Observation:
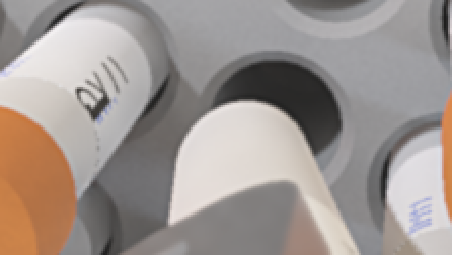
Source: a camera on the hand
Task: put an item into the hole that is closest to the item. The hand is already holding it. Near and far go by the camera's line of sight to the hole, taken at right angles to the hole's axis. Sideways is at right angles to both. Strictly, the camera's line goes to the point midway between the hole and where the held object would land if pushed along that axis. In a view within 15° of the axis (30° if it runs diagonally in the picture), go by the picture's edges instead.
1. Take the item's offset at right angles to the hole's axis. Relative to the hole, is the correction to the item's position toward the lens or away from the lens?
Away from the lens
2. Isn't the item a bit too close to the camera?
Yes
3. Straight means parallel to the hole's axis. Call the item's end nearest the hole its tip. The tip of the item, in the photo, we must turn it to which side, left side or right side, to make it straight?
right
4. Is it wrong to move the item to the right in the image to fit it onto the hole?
No
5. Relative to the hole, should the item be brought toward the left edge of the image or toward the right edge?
It should be brought toward the right edge.
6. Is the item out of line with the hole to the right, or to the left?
left
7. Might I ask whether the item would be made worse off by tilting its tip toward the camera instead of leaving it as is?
No
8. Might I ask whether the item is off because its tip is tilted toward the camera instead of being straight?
No
